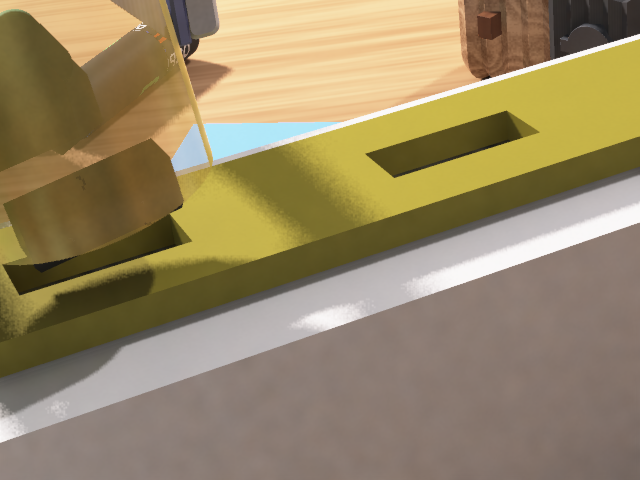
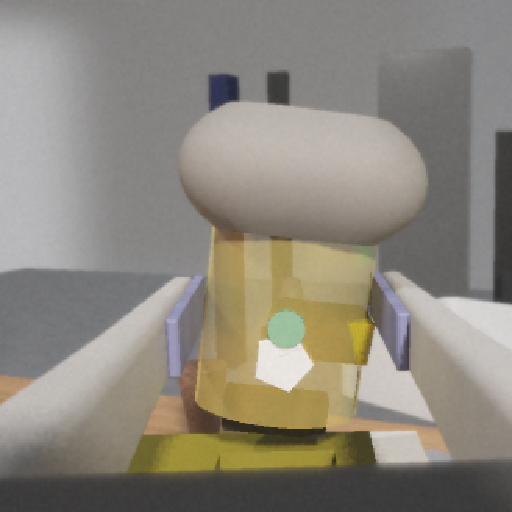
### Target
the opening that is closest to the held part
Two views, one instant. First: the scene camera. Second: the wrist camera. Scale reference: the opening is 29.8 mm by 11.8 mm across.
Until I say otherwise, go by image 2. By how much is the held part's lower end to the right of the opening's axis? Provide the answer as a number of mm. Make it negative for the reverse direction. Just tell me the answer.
-0.7

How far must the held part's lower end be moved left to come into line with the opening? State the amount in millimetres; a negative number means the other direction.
-0.7

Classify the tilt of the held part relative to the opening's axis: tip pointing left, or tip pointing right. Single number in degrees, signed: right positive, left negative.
-8

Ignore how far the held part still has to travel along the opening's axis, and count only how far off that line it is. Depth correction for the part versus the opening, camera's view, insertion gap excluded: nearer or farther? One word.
nearer

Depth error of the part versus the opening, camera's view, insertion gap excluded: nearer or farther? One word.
farther

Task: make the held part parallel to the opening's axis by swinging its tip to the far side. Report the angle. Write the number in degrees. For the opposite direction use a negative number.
1

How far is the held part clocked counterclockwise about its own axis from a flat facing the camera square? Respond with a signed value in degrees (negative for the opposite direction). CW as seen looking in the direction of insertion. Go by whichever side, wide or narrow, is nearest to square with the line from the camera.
1

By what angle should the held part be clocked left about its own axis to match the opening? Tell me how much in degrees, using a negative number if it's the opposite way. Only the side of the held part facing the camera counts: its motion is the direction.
2

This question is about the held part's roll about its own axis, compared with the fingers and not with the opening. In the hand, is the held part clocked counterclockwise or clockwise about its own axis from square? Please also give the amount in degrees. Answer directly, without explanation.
0°

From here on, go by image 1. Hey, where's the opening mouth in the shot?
(97, 252)

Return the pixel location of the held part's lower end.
(104, 230)

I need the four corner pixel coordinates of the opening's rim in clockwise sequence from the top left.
(2, 264), (169, 213), (192, 241), (19, 295)

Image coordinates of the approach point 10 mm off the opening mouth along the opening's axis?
(86, 200)

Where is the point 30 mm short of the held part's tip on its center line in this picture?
(45, 68)

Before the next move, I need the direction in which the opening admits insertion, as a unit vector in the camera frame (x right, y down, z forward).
[0.11, 0.86, 0.49]

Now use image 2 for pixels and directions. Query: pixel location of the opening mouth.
(276, 461)

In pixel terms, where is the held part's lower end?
(273, 428)

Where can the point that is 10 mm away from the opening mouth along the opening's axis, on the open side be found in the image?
(275, 422)

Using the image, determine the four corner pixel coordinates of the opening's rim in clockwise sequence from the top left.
(220, 452), (335, 450), (337, 471), (213, 473)

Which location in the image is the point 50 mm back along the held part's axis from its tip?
(295, 234)

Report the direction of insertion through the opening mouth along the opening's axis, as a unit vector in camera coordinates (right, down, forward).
[0.01, 0.99, 0.10]

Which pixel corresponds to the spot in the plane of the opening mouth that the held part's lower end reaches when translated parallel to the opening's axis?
(273, 452)

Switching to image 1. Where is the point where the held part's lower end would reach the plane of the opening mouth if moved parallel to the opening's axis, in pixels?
(111, 263)

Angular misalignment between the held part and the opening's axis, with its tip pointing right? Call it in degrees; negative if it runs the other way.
7

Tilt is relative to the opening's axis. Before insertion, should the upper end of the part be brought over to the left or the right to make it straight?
right
